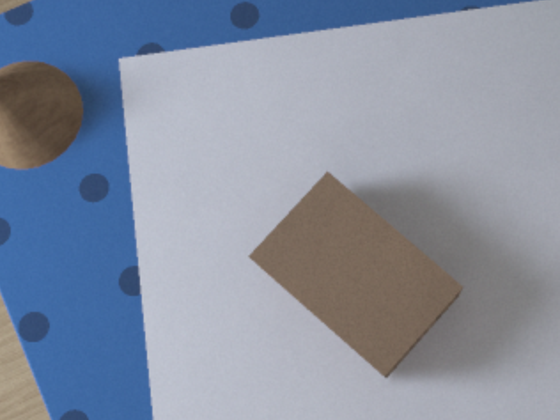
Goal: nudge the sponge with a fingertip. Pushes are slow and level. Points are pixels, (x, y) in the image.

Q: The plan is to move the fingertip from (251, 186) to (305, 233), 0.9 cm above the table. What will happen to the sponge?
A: It slides along with almost no turn.
